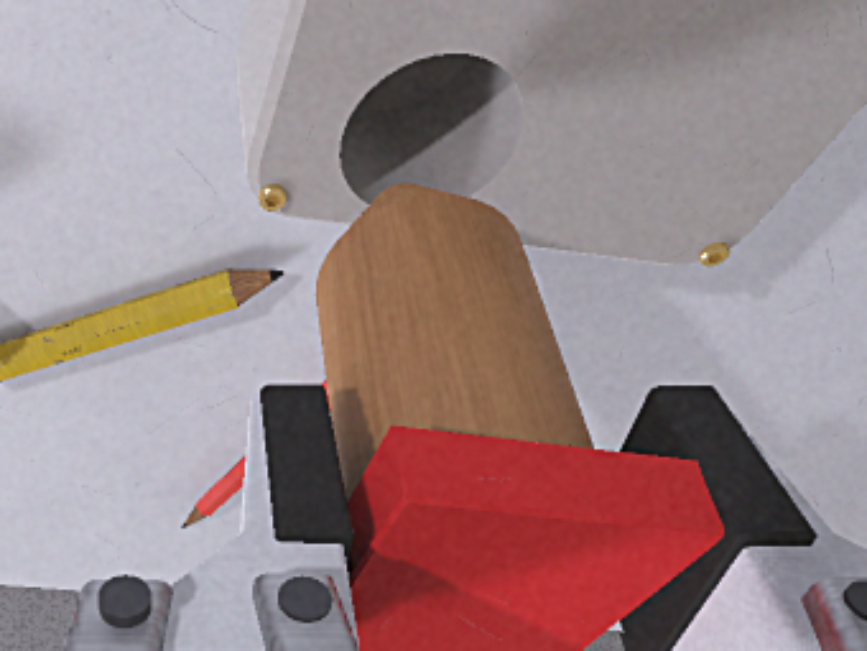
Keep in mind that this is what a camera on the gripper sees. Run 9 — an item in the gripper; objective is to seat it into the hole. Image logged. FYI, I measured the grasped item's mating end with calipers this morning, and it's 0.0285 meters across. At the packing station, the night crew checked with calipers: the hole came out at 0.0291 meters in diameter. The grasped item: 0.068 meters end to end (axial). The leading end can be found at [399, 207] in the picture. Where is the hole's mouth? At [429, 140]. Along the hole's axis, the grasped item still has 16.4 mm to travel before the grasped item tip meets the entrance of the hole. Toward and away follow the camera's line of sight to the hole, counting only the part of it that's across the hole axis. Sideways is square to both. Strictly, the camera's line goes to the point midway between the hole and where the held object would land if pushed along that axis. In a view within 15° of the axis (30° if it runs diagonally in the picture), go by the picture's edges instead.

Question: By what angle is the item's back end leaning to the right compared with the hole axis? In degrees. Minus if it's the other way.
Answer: 0

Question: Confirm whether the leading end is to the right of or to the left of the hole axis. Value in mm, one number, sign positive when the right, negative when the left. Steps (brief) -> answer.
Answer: Leading end at [399, 207], hole at [429, 140]
Gap along the axis ≈ 16.4 mm
Pushed straight in, it lands at [383, 142]
Its miss has a component of 45.2 px to the left
Scale that way ≈ 6.6 px/mm
Offset = 45.2 / 6.6 = 6.8 mm
Answer: -6.8

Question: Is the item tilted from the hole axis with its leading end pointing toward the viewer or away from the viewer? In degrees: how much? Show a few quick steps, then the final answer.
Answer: If it were straight, the item would be seen about 40° from end-on
It's seen about 38° from end-on
Its back end leans 40 - 38 = 2° toward the viewer, so its leading end points away from the viewer
Answer: Away, 2 deg

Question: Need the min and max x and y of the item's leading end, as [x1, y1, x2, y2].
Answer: [371, 182, 428, 230]

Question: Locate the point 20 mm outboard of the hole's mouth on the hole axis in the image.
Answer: [453, 221]

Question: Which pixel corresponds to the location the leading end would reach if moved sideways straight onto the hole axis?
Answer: [449, 205]

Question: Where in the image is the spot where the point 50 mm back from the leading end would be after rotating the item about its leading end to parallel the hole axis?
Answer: [465, 474]

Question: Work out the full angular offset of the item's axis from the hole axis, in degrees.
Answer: 2 deg
